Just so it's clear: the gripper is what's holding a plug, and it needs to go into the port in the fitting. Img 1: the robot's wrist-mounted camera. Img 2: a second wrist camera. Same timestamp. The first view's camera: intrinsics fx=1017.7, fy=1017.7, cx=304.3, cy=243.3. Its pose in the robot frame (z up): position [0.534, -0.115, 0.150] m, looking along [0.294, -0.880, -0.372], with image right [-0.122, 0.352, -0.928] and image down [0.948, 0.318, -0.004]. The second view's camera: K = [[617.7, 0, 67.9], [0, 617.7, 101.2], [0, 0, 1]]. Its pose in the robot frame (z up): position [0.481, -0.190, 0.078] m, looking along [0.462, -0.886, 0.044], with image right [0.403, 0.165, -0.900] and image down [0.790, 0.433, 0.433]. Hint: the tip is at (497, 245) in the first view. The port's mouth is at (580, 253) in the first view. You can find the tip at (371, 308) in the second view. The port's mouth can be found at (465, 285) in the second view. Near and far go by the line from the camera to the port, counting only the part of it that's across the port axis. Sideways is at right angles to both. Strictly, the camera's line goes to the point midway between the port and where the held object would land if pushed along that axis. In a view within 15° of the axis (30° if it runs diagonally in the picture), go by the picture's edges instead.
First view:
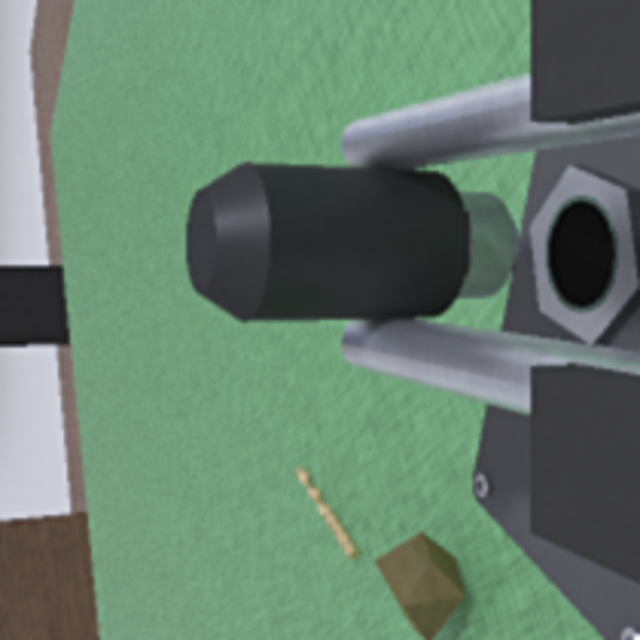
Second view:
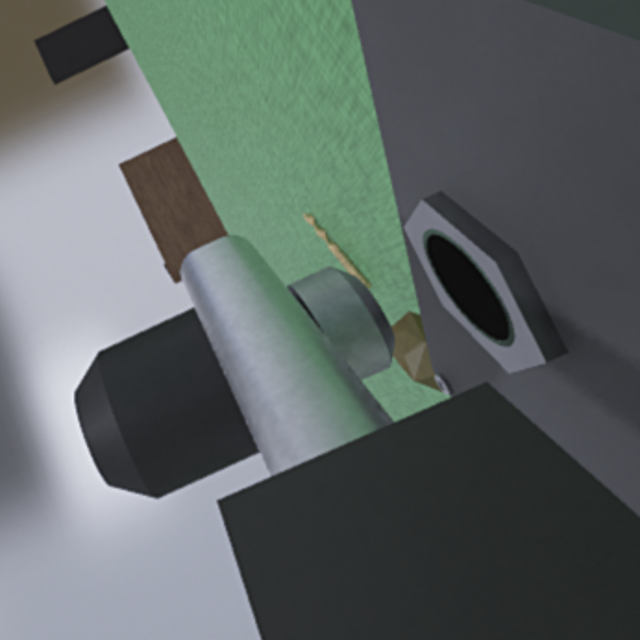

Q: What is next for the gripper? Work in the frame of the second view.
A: Shift the plug 3 mm toward the bottom of the picture and 1 mm to the near side. Then push it straight in.
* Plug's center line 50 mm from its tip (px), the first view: (234, 242)
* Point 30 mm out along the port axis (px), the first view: (436, 253)
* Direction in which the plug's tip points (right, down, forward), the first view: [0.92, 0.01, 0.39]
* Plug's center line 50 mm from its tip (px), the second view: (121, 423)
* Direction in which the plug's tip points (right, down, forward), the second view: [0.90, -0.43, -0.03]
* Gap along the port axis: 16 mm
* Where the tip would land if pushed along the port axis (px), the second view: (452, 271)
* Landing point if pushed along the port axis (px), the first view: (571, 245)
